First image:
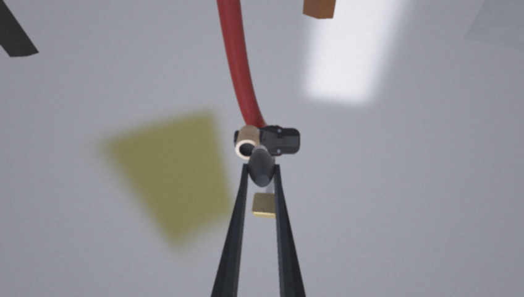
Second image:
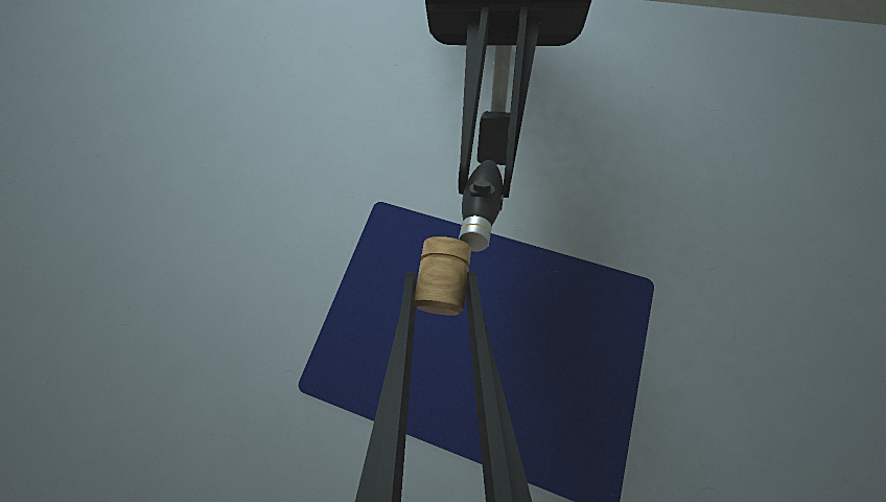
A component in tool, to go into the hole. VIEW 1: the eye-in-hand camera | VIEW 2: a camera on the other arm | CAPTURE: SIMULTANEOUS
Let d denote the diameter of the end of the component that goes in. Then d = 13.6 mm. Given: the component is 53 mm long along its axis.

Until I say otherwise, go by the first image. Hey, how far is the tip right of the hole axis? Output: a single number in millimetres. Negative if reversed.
11.1
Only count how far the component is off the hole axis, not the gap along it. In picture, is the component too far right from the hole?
Yes
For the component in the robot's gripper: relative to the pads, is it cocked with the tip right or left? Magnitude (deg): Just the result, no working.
left, 2.5°
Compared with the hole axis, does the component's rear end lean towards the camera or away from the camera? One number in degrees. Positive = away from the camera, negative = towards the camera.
-17.5
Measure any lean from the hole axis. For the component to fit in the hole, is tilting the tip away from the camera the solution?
No
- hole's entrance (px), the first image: [247, 150]
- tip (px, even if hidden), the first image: [259, 152]
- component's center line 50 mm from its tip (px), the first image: [262, 178]
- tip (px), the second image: [473, 242]
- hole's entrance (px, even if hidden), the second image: [447, 246]
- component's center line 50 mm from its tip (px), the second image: [488, 170]
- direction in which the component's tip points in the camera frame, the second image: [-0.21, 0.77, -0.60]
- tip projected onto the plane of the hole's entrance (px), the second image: [472, 248]
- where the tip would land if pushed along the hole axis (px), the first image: [260, 150]
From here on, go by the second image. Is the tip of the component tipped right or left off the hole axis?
left
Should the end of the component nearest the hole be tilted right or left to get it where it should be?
right
